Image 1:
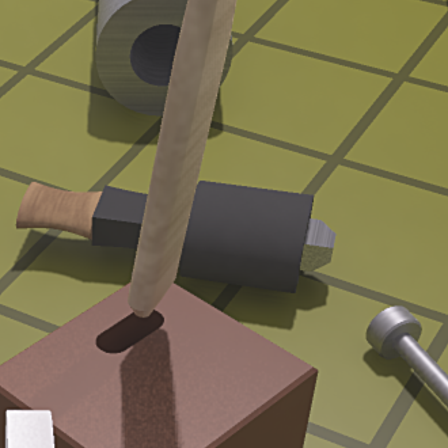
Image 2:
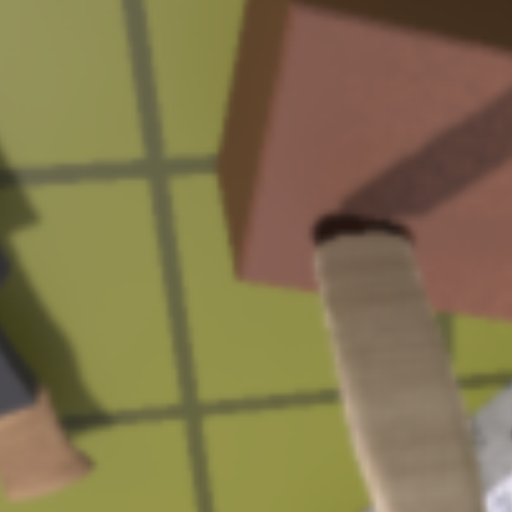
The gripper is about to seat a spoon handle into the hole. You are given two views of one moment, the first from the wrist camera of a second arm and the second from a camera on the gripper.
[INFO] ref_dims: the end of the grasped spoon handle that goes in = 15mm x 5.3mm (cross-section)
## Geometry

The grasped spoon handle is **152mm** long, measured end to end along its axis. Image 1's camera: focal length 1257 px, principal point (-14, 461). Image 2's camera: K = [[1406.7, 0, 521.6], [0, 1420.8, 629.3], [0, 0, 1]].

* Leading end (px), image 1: (148, 304)
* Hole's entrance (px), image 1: (130, 330)
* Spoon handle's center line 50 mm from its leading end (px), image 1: (196, 78)
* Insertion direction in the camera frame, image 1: [0.04, 0.69, 0.73]
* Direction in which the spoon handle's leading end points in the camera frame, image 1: [-0.06, 0.67, 0.74]
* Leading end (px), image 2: (360, 244)
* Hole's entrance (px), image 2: (363, 238)
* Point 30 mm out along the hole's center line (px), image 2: (396, 344)
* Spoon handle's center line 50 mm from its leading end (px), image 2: (405, 410)
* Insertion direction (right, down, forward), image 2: [-0.24, -0.70, 0.68]
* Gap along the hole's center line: 7 mm
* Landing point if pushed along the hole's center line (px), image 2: (353, 221)
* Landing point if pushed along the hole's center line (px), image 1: (146, 331)
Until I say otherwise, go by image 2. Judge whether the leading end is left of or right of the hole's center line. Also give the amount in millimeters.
Left, 1 mm
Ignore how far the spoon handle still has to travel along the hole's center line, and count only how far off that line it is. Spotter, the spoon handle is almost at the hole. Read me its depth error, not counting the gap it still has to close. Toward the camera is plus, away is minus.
+3 mm
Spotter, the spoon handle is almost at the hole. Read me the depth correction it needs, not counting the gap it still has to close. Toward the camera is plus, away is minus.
-3 mm
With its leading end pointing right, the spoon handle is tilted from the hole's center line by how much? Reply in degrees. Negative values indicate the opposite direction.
+1
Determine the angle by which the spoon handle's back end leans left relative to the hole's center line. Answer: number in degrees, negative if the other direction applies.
+1
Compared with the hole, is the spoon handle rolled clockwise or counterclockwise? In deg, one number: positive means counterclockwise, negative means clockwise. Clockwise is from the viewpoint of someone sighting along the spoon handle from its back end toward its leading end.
+18
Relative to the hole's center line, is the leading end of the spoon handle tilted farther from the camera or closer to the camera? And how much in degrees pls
Farther, 6 degrees
